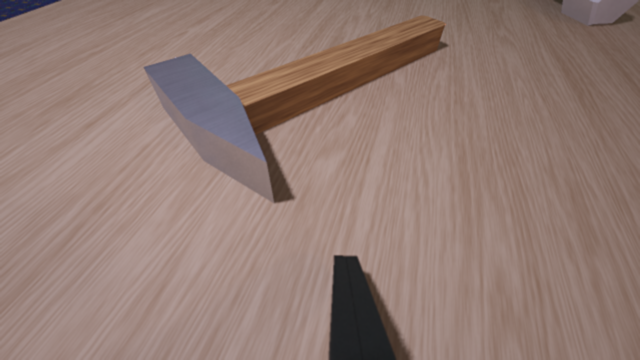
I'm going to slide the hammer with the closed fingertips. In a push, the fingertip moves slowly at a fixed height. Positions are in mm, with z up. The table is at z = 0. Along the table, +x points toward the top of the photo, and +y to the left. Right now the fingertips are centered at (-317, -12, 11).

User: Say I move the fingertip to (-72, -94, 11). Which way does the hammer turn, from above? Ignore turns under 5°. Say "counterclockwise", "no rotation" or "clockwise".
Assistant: counterclockwise

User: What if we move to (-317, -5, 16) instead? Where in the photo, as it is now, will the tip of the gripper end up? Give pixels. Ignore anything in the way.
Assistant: (328, 263)
